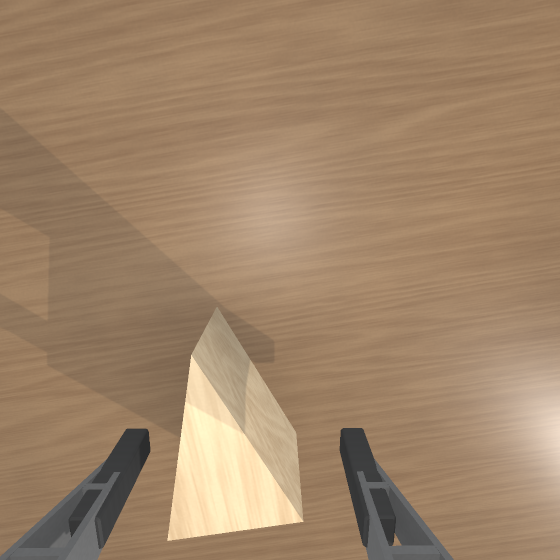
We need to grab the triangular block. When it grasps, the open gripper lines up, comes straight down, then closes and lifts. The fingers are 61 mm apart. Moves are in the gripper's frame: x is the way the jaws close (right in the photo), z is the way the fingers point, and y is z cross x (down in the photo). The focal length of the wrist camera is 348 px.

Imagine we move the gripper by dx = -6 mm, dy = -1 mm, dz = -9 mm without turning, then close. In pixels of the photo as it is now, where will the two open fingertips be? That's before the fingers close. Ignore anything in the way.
(119, 458) and (324, 457)

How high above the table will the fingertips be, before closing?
30 mm

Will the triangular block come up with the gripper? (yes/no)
yes
